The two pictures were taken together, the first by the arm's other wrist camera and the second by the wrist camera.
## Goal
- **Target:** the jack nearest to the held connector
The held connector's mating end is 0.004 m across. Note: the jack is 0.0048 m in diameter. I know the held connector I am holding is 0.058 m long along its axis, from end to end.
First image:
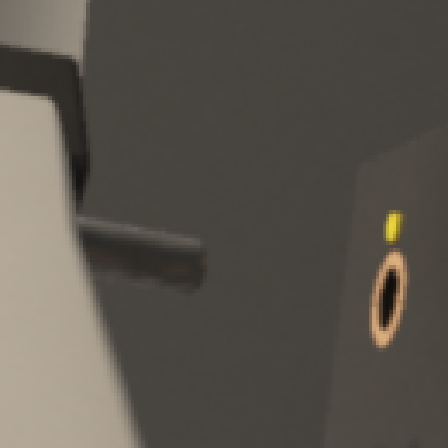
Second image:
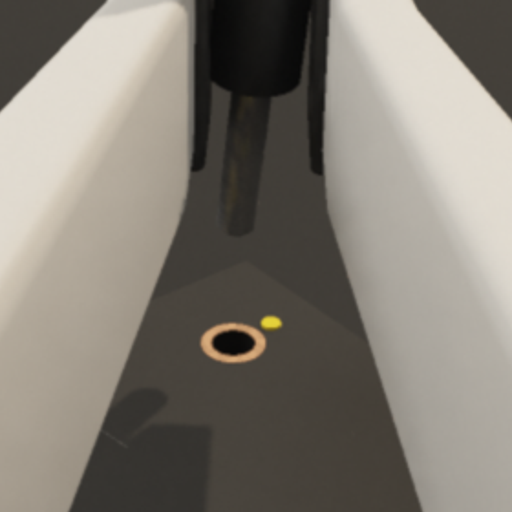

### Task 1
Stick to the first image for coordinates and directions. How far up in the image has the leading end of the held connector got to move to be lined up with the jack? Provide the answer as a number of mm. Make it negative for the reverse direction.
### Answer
0.1
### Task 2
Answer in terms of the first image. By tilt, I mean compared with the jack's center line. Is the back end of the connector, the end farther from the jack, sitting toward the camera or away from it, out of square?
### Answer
Toward the camera
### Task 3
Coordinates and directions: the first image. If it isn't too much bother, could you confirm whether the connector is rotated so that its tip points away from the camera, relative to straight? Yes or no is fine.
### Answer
Yes
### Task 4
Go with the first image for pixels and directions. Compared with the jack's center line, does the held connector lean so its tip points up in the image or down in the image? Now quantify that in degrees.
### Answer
down, 1°
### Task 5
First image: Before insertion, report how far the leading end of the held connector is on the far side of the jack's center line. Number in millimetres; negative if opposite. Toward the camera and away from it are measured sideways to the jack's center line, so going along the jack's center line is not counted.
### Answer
0.0
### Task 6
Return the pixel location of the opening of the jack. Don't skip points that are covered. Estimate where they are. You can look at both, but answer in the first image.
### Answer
(388, 298)
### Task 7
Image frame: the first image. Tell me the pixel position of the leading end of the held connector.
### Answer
(199, 269)
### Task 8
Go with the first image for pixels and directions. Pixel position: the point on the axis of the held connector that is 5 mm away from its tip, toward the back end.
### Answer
(133, 256)
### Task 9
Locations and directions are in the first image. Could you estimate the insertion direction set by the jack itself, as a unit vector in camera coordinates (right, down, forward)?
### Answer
[0.98, 0.16, 0.08]
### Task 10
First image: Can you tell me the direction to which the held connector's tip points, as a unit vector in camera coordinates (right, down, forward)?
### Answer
[0.96, 0.18, 0.19]
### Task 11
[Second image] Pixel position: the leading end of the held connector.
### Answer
(235, 228)
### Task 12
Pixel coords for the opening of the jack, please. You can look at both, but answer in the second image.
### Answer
(233, 343)
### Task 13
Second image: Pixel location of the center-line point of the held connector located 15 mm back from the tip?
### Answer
(250, 101)
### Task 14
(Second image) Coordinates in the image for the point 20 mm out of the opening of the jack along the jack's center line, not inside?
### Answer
(237, 174)
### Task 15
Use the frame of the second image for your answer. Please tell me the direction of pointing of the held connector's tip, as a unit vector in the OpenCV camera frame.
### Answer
[-0.11, 0.90, 0.42]
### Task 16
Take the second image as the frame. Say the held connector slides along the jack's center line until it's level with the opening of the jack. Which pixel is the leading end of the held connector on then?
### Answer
(232, 343)
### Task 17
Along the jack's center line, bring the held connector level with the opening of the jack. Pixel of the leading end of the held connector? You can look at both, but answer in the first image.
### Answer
(388, 300)
